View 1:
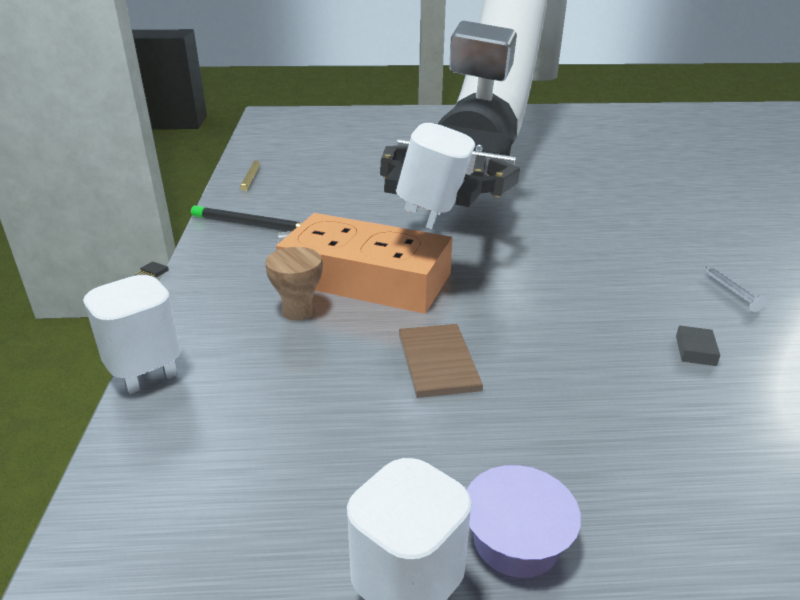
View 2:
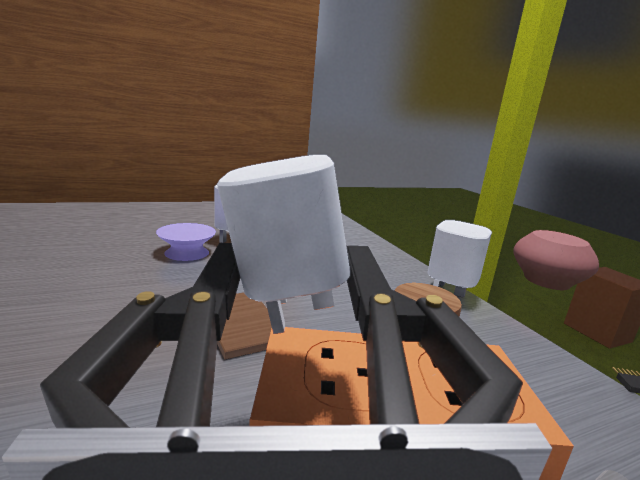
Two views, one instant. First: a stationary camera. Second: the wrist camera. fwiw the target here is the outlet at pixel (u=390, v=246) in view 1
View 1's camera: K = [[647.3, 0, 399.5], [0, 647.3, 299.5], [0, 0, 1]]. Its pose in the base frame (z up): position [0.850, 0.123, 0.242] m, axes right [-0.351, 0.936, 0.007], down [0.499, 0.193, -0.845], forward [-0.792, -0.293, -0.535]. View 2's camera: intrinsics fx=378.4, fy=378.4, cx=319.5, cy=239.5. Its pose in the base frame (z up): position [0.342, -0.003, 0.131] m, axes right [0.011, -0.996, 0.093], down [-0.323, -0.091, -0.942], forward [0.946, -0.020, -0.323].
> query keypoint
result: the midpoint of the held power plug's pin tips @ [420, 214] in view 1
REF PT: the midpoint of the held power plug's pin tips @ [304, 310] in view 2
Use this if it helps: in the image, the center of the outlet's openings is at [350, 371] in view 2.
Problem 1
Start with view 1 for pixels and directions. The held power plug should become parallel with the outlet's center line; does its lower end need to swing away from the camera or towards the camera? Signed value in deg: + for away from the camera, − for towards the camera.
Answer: -5.0
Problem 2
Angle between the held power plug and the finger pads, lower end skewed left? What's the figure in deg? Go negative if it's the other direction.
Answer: 11.7
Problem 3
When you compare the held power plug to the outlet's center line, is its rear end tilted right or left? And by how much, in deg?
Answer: right, 13.8°
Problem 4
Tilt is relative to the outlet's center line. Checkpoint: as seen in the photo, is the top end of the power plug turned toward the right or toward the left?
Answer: right
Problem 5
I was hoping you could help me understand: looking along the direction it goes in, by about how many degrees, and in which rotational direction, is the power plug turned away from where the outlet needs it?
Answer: 4.0° counterclockwise
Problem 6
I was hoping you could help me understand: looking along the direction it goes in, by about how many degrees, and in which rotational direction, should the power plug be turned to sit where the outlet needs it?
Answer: 4.0° clockwise
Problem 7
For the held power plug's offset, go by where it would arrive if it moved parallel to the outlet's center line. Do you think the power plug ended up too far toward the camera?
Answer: Yes
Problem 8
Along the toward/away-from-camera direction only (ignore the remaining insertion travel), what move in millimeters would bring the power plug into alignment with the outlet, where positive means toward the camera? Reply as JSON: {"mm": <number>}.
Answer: {"mm": -6.2}
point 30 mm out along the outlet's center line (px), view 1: [390, 206]
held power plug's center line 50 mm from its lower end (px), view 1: [441, 147]
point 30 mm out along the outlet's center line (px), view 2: [359, 307]
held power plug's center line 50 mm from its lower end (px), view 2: [279, 183]
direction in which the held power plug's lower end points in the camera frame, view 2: [0.16, 0.93, 0.32]
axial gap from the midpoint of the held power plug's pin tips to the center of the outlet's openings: 27.2 mm
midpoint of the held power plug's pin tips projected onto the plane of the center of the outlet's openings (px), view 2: [299, 368]
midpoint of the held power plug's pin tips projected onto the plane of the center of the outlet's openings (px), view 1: [419, 250]
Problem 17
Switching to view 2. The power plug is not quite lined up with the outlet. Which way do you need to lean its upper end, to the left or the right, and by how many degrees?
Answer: To the right, 14.6°
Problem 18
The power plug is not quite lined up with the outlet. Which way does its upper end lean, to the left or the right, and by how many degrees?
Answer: To the left, 14.6°
